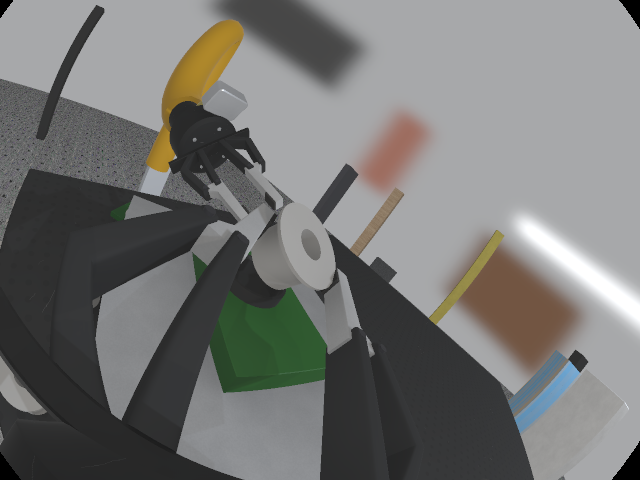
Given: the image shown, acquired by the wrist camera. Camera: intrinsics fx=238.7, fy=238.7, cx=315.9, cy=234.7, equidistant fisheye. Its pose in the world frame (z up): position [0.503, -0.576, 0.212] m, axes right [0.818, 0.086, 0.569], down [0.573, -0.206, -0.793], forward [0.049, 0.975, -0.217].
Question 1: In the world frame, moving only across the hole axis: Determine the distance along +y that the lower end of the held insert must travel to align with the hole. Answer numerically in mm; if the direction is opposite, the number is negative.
7.5
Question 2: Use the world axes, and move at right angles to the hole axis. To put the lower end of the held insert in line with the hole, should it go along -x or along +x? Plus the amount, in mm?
4.6 mm -x
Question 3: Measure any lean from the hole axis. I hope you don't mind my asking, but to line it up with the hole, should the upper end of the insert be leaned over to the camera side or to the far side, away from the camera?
Far side
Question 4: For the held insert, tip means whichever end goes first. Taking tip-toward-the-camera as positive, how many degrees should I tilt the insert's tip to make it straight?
21 degrees
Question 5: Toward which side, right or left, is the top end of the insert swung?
right
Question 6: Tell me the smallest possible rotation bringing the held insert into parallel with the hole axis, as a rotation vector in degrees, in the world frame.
[-18, -27, 0]
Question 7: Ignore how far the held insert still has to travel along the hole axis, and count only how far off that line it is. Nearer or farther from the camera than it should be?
nearer
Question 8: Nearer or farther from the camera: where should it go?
farther
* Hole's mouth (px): [256, 274]
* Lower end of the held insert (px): [274, 259]
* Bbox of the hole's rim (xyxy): [231, 255, 281, 294]
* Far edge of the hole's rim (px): [263, 264]
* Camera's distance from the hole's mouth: 16.0 cm
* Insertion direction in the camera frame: [-0.57, 0.79, 0.22]
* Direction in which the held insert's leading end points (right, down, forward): [-0.82, 0.36, 0.45]
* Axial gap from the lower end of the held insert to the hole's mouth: 19.3 mm
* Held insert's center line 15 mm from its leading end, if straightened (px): [287, 240]
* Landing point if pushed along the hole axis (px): [259, 282]
